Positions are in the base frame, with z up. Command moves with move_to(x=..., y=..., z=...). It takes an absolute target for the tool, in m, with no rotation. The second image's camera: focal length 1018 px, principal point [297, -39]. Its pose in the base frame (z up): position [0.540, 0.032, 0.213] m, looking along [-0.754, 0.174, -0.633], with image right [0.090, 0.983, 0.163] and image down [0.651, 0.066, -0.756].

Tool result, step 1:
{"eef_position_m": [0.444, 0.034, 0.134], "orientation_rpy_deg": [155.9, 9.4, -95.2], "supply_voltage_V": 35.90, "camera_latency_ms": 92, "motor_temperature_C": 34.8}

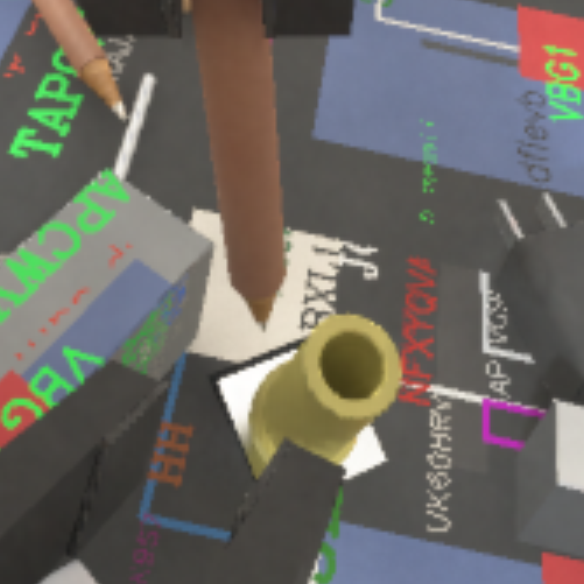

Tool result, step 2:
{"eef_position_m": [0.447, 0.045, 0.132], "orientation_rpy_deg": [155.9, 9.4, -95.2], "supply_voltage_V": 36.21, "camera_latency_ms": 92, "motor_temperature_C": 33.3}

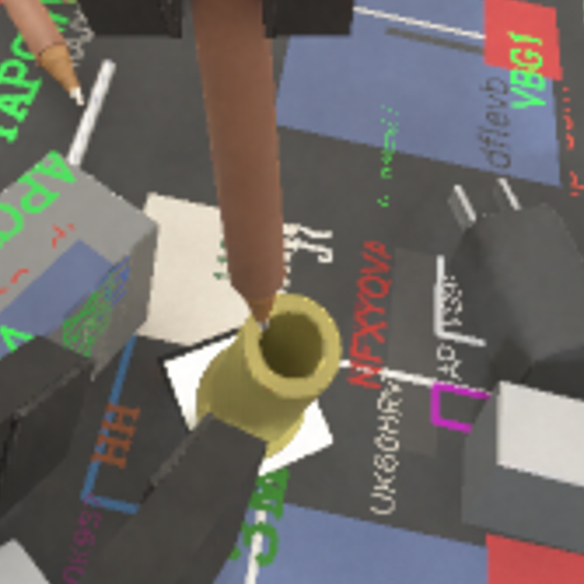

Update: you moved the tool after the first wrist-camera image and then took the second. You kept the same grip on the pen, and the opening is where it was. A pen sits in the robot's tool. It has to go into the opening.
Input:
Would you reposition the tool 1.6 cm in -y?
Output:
move_to(x=0.447, y=0.029, z=0.132)
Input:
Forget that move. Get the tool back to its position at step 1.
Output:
move_to(x=0.444, y=0.034, z=0.134)
